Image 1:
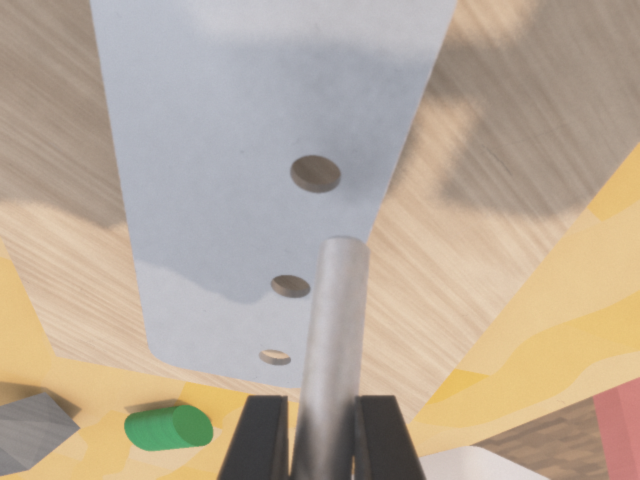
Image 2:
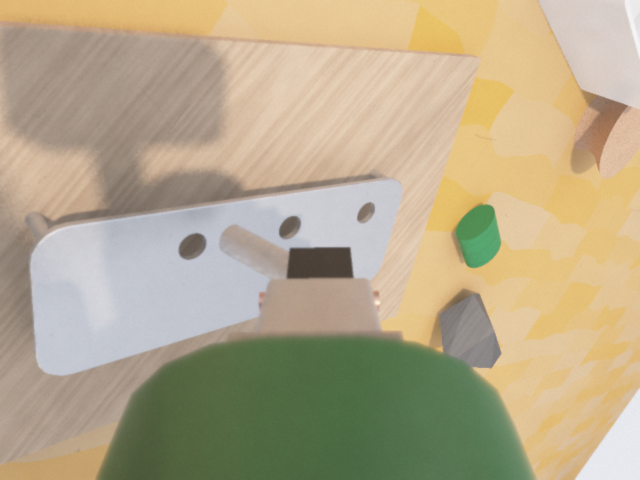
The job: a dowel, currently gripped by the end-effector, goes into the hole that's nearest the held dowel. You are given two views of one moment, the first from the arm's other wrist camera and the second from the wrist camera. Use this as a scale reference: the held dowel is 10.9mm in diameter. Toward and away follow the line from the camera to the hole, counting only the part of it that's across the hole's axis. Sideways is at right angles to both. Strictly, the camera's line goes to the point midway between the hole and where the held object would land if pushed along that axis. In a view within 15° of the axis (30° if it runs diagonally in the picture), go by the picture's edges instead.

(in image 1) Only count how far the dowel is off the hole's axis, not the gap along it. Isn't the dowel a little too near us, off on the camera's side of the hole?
No
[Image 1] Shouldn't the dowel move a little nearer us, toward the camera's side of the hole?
Yes
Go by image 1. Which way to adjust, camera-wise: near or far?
Near.
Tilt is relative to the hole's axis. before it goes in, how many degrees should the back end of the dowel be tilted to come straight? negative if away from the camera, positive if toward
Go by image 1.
+14.5°
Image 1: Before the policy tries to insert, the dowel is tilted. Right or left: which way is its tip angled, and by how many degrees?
Left, 1.9 degrees
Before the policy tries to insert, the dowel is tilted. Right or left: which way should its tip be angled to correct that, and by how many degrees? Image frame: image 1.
Right, 1.9 degrees
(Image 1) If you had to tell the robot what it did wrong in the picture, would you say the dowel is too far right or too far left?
I'd say it's too far right.
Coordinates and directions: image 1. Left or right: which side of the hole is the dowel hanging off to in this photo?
right
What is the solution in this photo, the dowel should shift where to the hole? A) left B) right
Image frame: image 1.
A
